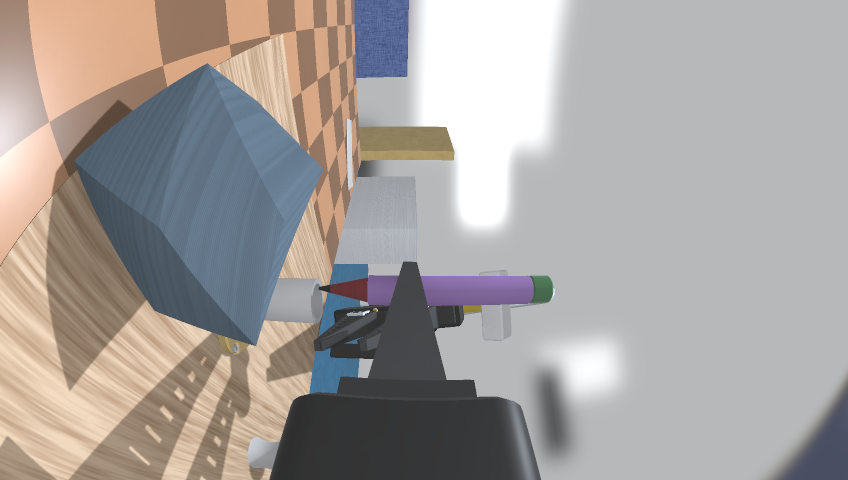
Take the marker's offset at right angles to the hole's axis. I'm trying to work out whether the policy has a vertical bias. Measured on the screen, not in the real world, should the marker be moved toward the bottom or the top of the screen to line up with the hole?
Bottom

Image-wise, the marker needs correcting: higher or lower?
Lower
